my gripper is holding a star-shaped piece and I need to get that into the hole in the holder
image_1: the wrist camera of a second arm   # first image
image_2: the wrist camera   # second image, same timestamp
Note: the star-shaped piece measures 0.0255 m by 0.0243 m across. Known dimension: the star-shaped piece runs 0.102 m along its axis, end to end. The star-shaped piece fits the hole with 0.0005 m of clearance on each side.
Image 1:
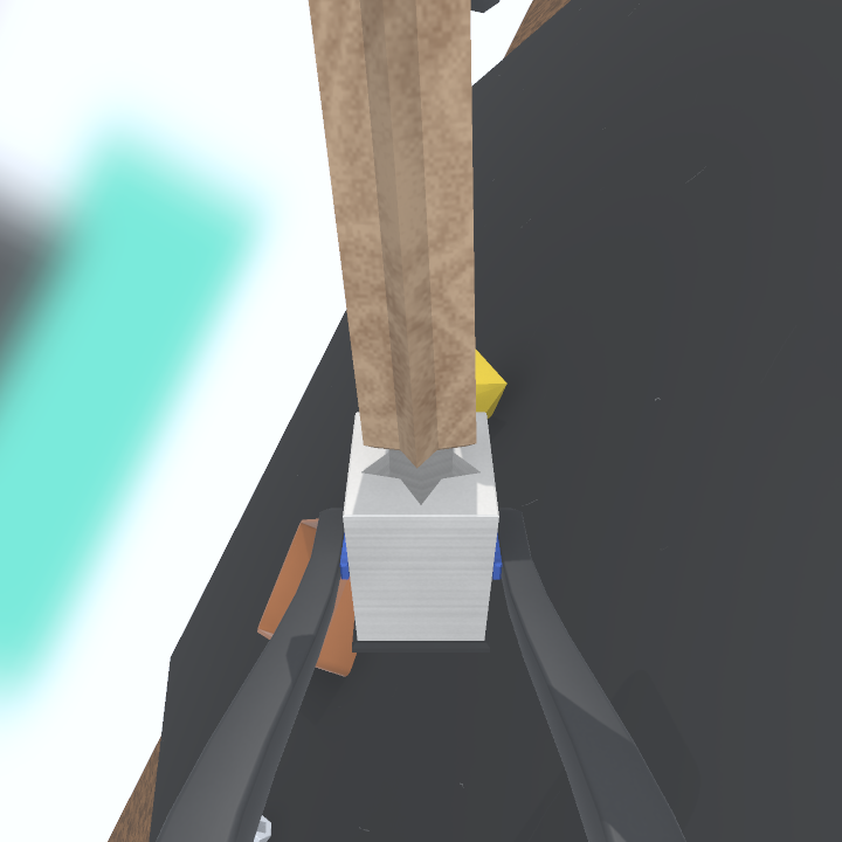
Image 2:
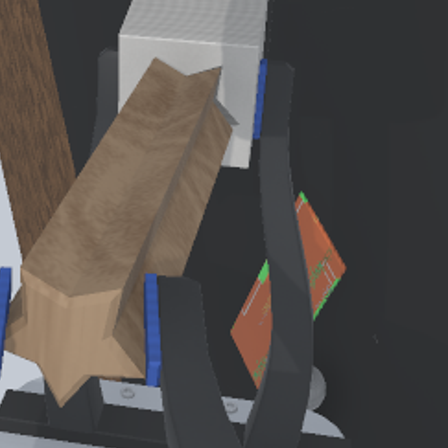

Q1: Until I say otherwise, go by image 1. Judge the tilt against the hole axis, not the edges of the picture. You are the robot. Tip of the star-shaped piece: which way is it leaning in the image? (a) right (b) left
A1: a
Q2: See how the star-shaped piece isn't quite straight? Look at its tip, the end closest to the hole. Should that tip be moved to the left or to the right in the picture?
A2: Left
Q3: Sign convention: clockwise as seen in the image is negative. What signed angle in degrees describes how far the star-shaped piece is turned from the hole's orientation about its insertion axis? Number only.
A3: -3
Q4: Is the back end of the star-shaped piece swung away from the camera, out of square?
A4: Yes
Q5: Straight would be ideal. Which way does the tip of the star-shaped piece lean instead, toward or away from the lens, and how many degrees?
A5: Toward the lens, 9°
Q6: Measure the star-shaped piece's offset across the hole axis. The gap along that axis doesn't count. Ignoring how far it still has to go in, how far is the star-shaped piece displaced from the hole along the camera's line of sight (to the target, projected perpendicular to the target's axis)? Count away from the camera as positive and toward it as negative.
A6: +2.6 mm
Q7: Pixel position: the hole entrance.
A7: (420,459)
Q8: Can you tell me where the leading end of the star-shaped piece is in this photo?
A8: (420,438)
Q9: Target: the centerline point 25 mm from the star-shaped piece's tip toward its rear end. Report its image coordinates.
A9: (414,339)
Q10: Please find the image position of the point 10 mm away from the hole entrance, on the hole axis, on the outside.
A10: (420,426)
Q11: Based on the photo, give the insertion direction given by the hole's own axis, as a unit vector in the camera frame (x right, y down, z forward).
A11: [0.00, 0.76, 0.65]
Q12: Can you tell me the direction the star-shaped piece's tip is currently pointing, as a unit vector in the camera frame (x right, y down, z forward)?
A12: [0.06, 0.85, 0.52]
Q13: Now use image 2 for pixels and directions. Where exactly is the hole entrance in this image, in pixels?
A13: (185,104)
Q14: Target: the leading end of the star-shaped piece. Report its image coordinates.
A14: (183,102)
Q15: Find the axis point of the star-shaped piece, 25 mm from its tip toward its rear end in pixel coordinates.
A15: (163,143)
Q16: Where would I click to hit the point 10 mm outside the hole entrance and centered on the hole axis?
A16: (179,125)
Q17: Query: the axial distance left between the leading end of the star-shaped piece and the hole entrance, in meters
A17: 0.0039
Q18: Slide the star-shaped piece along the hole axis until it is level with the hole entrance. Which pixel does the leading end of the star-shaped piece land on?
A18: (185,94)
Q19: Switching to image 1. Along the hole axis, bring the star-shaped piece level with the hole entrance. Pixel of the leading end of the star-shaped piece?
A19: (420,451)
